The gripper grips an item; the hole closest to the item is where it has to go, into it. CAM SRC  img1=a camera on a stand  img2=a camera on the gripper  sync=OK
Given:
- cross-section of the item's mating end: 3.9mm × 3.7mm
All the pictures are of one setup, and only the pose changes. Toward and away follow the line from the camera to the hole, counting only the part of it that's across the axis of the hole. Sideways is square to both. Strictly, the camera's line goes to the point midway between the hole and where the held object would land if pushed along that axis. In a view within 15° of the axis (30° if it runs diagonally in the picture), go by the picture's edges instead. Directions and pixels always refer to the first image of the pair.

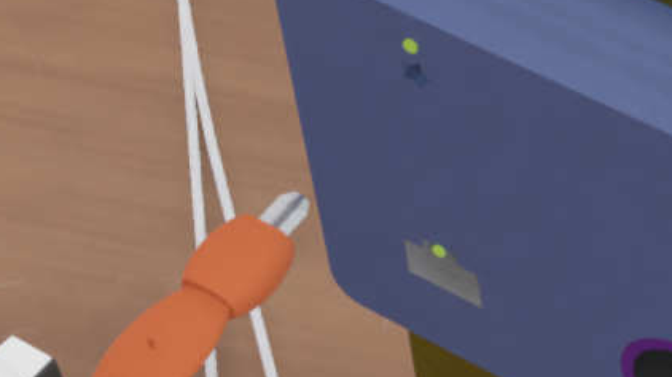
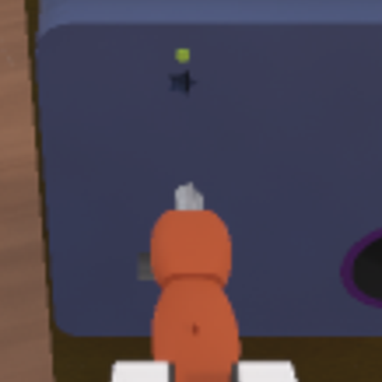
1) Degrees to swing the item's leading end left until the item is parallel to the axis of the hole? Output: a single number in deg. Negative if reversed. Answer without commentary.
0
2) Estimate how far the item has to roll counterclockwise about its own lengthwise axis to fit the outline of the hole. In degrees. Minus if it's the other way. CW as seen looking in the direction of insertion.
0
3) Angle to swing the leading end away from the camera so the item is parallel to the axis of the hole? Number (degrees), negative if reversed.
0
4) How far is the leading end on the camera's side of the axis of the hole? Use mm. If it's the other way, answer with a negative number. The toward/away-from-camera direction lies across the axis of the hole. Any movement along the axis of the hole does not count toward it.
0.0

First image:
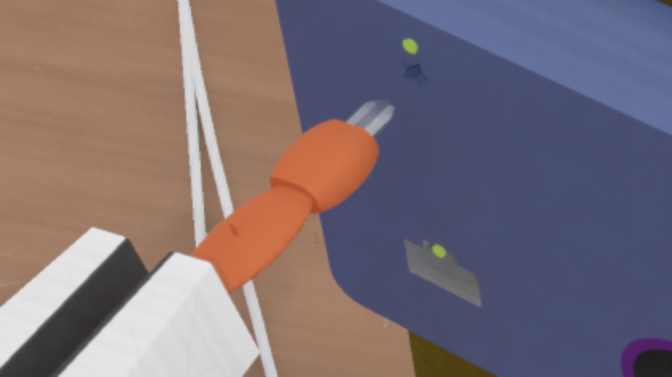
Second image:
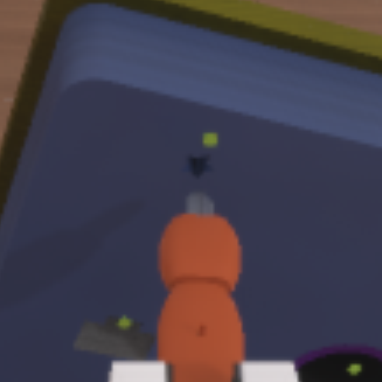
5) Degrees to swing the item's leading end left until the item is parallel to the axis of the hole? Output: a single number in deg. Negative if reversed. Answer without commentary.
3
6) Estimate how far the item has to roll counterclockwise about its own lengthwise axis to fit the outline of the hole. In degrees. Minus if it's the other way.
-14
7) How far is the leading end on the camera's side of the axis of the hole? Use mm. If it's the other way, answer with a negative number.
0.0
